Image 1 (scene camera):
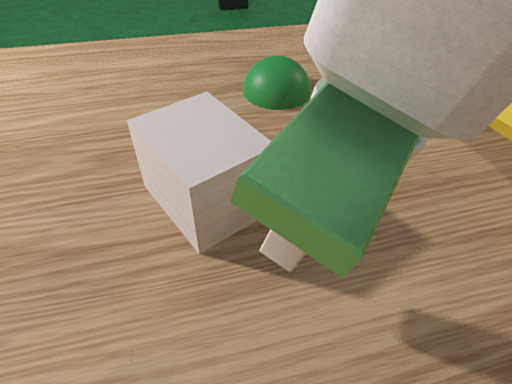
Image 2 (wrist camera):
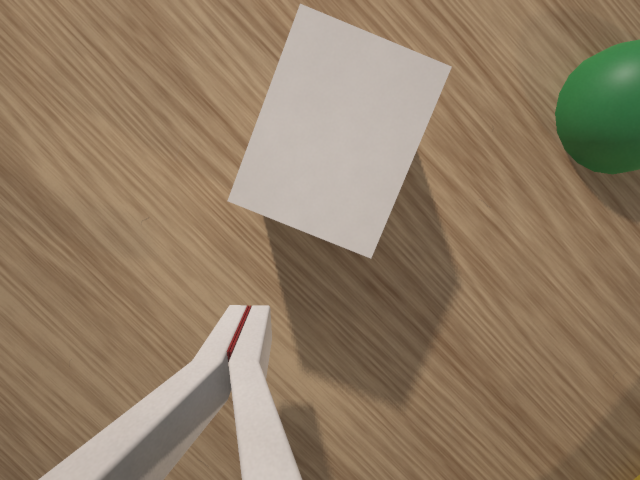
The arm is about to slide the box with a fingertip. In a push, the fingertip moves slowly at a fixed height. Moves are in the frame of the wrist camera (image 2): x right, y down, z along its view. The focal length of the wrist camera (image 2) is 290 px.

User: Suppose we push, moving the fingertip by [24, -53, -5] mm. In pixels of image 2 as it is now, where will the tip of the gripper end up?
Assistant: [314, 182]

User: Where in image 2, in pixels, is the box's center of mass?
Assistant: [334, 152]

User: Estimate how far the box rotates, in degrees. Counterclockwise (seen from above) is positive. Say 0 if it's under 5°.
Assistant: 0
